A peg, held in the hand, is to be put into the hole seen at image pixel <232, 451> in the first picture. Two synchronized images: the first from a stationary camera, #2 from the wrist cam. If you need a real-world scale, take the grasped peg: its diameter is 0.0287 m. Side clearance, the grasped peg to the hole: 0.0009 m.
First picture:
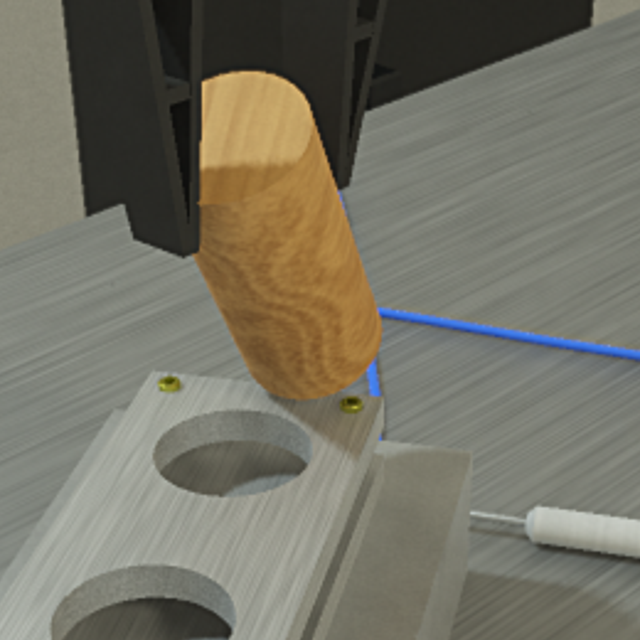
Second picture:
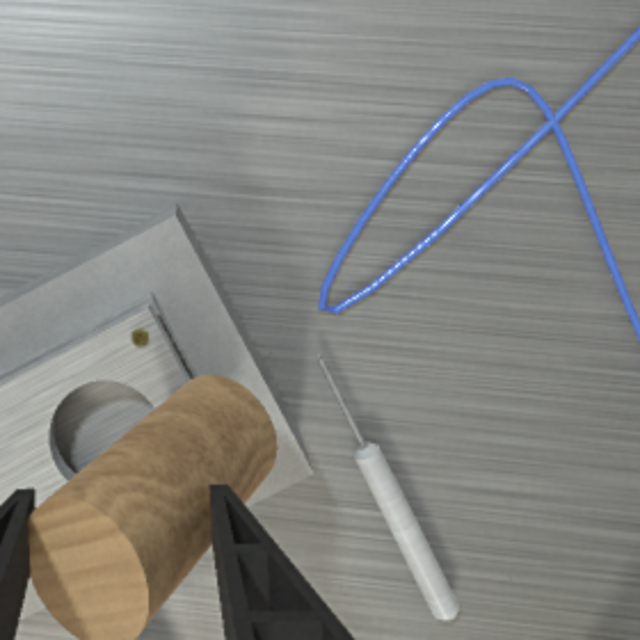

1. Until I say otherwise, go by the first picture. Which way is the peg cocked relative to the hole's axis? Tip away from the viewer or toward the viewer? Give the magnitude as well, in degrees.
away, 26 deg
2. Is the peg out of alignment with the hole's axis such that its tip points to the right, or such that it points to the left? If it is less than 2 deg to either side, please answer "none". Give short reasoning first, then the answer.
Tip at (312, 339)
50 mm back along its center line: (245, 176)
If it were straight, that would be at (307, 97)
The difference has a component of 65.1 px to the left
At about 5.62 px/mm, that's 65.1 / 5.62 = 11.6 mm
Its back end leans asin(11.6 / 50) = 13° that way, so its tip points to the right
Answer: right
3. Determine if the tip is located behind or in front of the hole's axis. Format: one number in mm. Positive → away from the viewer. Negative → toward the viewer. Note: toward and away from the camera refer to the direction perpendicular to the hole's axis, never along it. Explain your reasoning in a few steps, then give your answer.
The first picture: tip at (312, 339), hole at (232, 451)
The second picture: tip at (222, 431), hole at (106, 439)
Let g be the gap along the axis, d the offset away from the first picture's camera, and s the offset to the right in the first picture
s ≈ 16.3 mm
In the first picture it looks 21.7 mm out along the axis: 0.84 g + 0.54 d - 0.02 s = 21.7
In the second picture it looks -9.7 mm out along the axis: 0.36 g - 0.8 d + 0.47 s = -9.7
Solving: g = 9.5 mm, d = 26.0 mm
Answer: +26.0
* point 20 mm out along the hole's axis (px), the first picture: (227, 359)
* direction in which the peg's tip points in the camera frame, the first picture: [0.23, 0.47, 0.86]
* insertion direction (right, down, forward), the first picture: [0.02, 0.82, 0.58]
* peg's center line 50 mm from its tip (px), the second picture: (113, 542)
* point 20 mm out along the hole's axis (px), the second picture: (97, 470)
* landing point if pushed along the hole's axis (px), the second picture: (221, 417)
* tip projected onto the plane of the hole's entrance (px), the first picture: (313, 379)
